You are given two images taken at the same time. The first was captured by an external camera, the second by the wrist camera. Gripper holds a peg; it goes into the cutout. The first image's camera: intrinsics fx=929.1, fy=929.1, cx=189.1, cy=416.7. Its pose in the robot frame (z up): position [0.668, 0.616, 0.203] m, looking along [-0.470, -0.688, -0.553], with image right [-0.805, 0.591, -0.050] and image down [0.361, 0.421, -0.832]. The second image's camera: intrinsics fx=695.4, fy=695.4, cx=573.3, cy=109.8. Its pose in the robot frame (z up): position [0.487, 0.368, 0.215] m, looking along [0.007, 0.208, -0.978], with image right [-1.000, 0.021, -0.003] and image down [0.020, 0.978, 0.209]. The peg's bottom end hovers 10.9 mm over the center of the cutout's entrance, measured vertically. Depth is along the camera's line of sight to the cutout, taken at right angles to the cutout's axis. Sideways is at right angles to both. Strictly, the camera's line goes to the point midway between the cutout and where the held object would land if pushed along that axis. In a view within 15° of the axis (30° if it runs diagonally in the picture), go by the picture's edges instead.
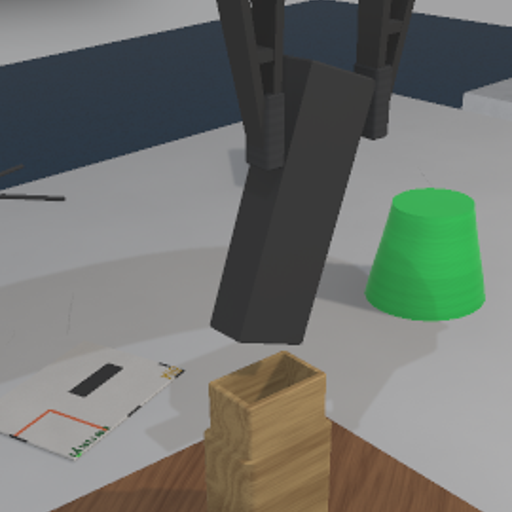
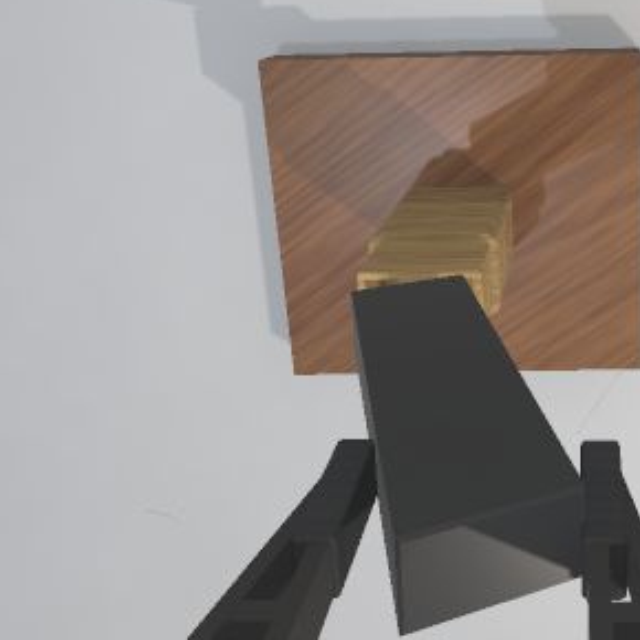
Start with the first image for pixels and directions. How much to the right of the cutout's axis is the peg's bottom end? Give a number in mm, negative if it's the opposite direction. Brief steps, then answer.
Tip at (255, 336), cutout at (267, 378)
Gap along the axis ≈ 10.9 mm
Pushed straight in, it lands at (256, 370)
Its miss has a component of 11.3 px left
Scale that way ≈ 3.57 px/mm
Offset = 11.3 / 3.57 = 3.2 mm
=> -3.2

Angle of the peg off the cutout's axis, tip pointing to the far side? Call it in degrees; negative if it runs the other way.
-16

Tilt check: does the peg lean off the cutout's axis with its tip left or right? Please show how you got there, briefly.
Tip at (255, 336)
50 mm back along its center line: (304, 154)
If it were straight, that would be at (253, 158)
The difference has a component of 51.9 px right
At about 3.96 px/mm, that's 51.9 / 3.96 = 13.1 mm
Its rear end leans asin(13.1 / 50) = 15° that way, so its tip points left
=> left

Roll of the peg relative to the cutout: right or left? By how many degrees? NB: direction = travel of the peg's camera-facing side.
left, 1°

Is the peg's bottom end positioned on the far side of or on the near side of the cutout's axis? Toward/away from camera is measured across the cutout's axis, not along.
far side

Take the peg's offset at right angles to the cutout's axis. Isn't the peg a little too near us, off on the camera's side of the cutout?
No
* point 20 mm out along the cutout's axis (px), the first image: (267, 314)
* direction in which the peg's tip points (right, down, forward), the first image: [-0.23, 0.92, 0.32]
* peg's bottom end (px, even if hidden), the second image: (409, 310)
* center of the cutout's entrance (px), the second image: (420, 308)
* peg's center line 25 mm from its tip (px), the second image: (429, 367)
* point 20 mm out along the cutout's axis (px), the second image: (399, 356)
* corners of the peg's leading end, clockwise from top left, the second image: (353, 292), (459, 276), (461, 327), (357, 345)
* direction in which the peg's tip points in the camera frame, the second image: [-0.36, -0.16, 0.92]
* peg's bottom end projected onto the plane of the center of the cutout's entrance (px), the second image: (420, 287)

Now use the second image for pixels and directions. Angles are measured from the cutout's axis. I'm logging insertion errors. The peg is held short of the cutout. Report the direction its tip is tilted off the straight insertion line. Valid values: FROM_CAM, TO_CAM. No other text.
FROM_CAM

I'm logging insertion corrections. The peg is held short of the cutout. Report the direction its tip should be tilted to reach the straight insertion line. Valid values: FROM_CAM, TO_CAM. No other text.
TO_CAM

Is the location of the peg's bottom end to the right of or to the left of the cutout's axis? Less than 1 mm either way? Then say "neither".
left

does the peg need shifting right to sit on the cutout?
yes
